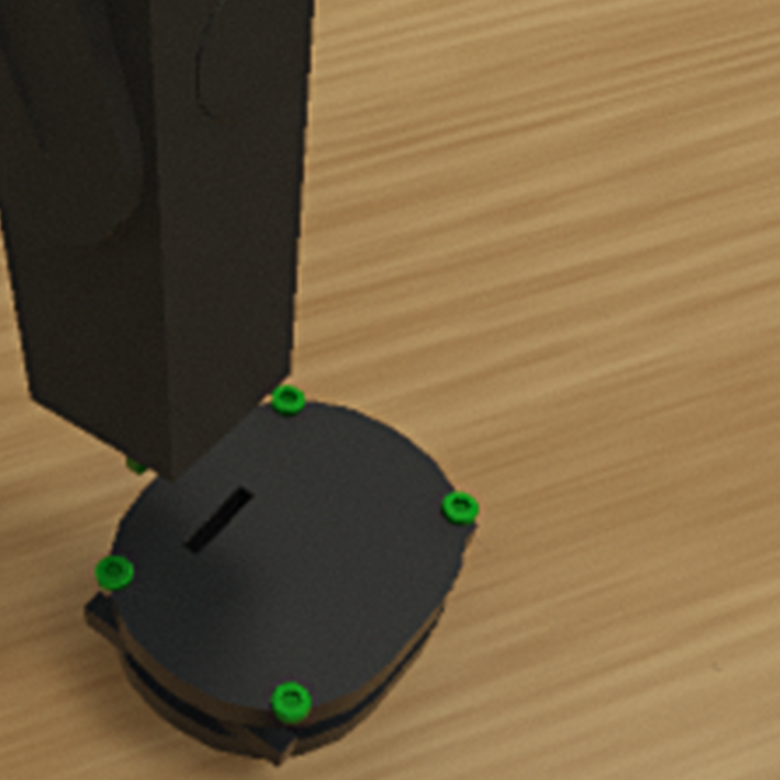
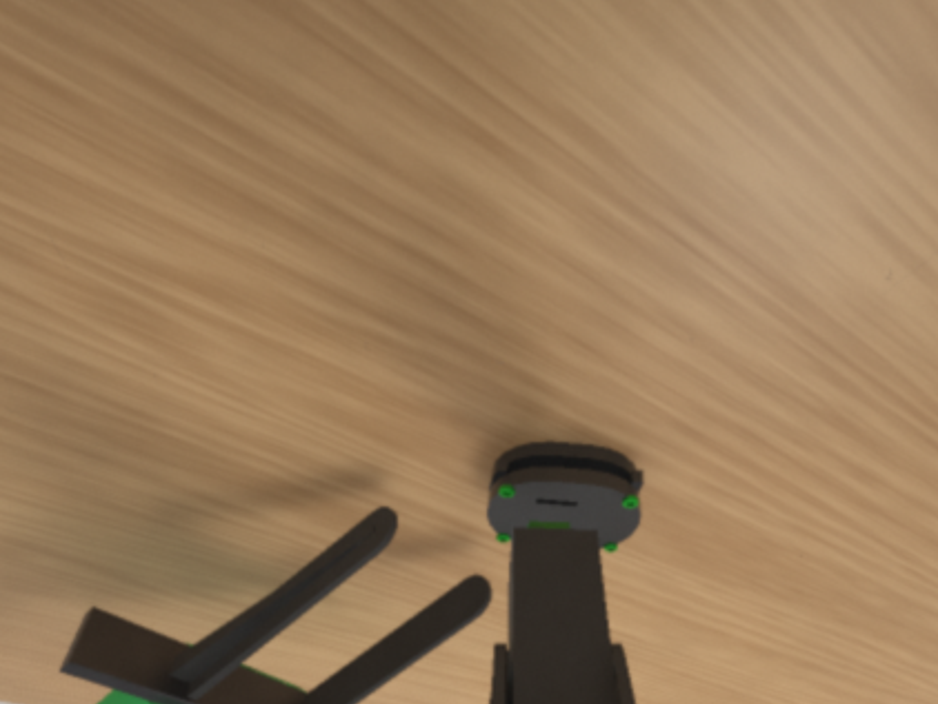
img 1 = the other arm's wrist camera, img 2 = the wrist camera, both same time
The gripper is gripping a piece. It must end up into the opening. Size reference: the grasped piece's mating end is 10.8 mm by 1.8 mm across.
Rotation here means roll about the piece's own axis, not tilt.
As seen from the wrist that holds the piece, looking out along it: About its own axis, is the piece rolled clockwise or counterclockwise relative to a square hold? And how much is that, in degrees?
clockwise, 5°
